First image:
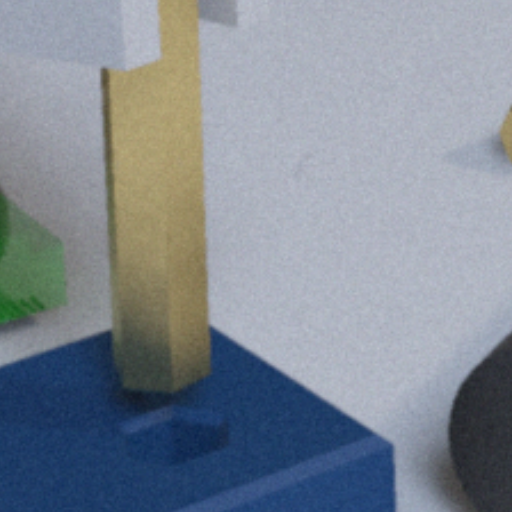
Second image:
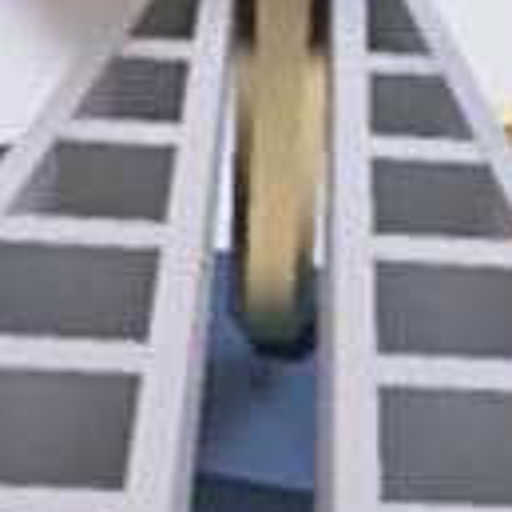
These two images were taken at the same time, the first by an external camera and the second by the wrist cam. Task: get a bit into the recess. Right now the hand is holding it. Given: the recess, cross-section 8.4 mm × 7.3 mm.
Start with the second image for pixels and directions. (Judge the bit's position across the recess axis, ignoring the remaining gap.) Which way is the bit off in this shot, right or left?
It's off to the left.

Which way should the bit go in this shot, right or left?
It should go right.

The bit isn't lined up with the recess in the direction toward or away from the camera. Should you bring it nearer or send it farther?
Farther

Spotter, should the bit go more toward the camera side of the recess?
No

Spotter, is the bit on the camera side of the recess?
Yes

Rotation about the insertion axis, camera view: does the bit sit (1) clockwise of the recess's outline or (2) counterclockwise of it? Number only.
2

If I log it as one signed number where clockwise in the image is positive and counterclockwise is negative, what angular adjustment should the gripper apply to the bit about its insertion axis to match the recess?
10°

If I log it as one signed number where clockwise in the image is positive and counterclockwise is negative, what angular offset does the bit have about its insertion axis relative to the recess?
-10°
